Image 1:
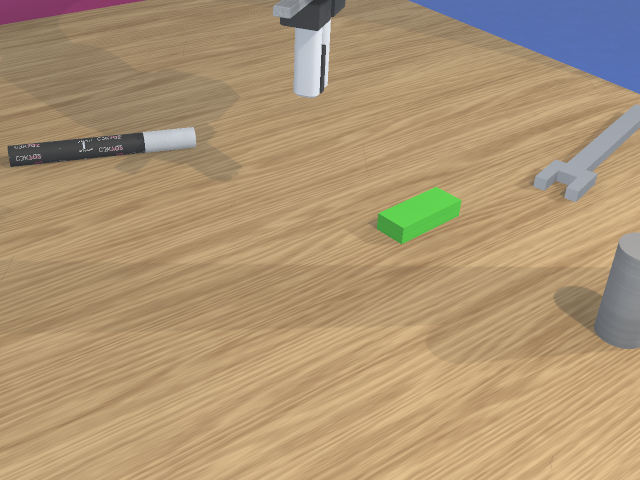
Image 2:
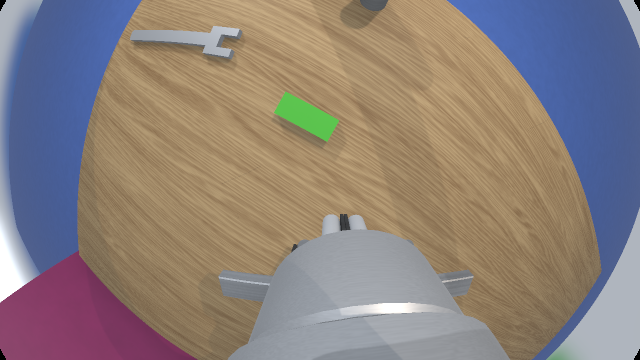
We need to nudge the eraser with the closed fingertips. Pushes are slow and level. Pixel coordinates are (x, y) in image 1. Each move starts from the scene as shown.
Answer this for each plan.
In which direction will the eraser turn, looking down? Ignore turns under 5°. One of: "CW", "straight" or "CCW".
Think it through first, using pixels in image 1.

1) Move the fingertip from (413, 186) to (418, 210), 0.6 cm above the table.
Center of mass: (419, 214)
The line of the push goes through the center of mass.
The fingertip meets that side 41° from head-on, so it slides along it, and the force ends up left of the center of mass.
That turns it clockwise.
Answer: CW

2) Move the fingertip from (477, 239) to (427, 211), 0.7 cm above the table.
Center of mass: (419, 214)
Looking along the push, its line passes 0.8 cm right of the center of mass.
Pushing on the right turns it counterclockwise.
Answer: CCW
